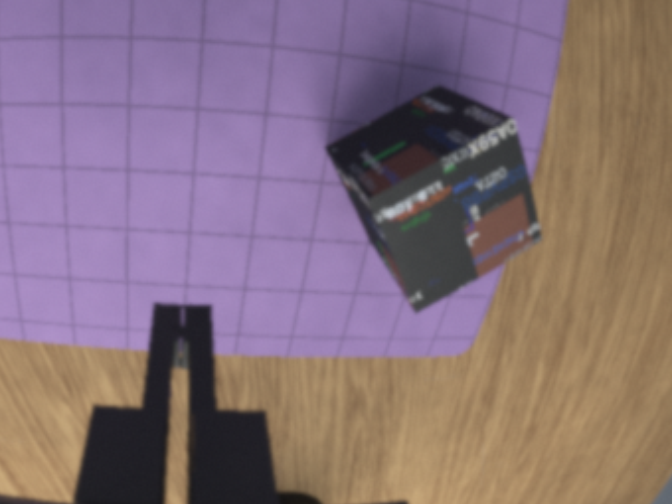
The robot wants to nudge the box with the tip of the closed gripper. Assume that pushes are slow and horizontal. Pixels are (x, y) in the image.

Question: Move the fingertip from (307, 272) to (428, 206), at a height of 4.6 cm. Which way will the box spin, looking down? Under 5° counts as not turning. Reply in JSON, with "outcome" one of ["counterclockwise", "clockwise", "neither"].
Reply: {"outcome": "neither"}
